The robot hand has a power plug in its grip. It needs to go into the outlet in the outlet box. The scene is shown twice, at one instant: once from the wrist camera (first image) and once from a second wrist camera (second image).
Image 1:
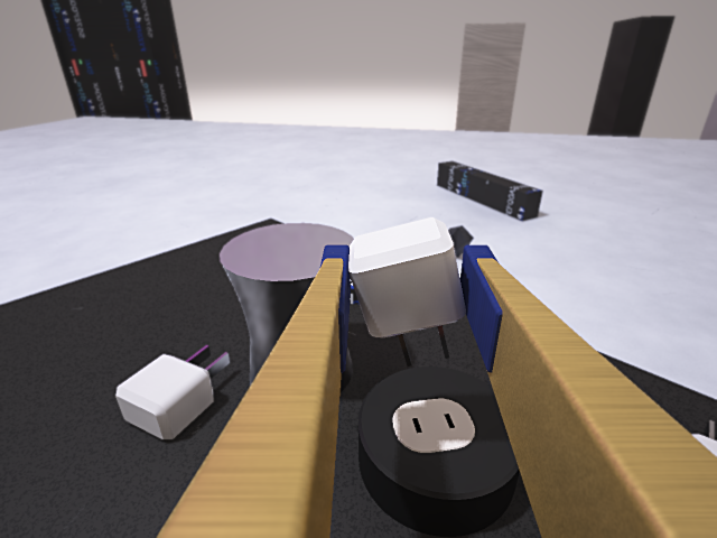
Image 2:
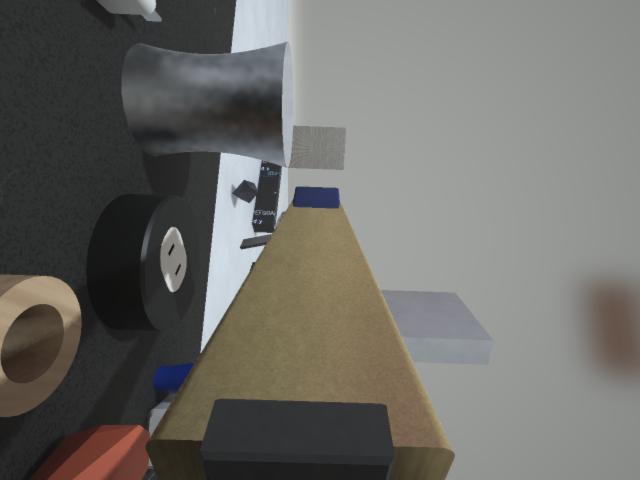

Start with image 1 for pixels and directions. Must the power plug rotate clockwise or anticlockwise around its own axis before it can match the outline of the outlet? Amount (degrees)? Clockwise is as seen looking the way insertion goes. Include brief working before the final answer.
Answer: Across its tip, its midline runs from (406,360) to (448,352)
Matched to the outlet, that would run from (407,363) to (447,349)
So it's rolled about 10° clockwise
Final answer: Anticlockwise, 10 degrees

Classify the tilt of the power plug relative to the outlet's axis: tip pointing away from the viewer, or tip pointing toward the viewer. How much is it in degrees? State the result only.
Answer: Away, 5 degrees
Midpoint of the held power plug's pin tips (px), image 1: (427,356)
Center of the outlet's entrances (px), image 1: (433,423)
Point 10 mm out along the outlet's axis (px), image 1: (435,403)
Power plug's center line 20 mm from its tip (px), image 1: (414,309)
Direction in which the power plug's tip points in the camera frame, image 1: [0.27, 0.84, 0.47]
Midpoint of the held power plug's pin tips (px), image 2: (246,256)
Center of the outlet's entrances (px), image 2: (174,259)
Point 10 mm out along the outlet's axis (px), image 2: (196,260)
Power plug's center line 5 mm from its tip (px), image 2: (256,254)
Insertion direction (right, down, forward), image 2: [-1.00, -0.04, -0.01]
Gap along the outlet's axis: 33.6 mm
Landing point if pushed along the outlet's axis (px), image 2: (171,253)
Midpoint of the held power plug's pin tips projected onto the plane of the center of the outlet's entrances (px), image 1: (421,427)

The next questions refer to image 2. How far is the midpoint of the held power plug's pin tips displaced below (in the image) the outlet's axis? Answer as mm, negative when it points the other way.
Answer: -2.8

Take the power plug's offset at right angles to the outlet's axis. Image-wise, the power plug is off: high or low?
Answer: High

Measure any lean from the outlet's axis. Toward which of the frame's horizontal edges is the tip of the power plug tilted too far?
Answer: Toward the bottom edge

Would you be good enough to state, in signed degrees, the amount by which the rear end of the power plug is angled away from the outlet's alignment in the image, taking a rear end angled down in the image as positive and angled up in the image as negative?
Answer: -12°
